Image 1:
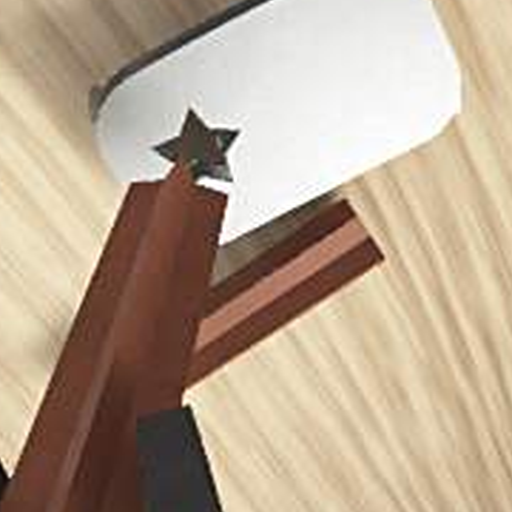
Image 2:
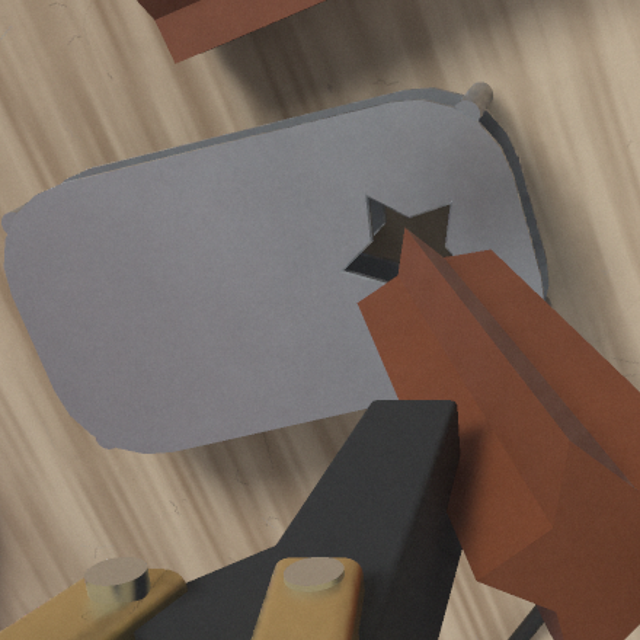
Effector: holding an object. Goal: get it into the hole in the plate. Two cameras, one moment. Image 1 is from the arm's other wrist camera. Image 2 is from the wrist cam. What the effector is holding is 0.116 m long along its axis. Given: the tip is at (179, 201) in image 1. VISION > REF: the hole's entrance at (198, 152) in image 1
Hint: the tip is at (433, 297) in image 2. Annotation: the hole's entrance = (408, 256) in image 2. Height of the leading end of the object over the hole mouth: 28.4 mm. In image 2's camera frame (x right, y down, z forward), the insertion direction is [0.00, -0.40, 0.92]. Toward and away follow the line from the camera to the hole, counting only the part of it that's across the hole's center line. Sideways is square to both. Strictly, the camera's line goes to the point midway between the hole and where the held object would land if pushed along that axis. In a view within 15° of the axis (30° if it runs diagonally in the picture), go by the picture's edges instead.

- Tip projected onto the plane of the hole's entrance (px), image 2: (454, 253)
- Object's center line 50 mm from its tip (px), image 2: (486, 373)
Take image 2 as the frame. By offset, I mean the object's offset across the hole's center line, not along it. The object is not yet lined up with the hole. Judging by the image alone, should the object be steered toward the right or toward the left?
Toward the left
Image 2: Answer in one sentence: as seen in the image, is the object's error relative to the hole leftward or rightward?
Its error is rightward.
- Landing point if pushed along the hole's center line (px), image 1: (168, 163)
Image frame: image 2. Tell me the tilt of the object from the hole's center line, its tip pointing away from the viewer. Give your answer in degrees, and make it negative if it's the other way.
13
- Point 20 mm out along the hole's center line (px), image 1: (208, 177)
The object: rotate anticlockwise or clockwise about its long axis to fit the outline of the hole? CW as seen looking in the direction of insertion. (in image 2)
Anticlockwise
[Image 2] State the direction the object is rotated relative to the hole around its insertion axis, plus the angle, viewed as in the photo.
clockwise, 13°
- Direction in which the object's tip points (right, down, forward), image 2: [-0.29, -0.31, 0.91]
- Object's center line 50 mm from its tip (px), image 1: (140, 326)
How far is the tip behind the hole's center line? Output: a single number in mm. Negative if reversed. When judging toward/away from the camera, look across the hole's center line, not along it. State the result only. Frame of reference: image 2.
-5
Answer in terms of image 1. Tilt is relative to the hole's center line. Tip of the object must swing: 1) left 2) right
1
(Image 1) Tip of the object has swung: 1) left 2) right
2
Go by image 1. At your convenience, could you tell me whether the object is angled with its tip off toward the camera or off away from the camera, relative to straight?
Toward
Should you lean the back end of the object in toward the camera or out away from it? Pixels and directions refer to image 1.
toward
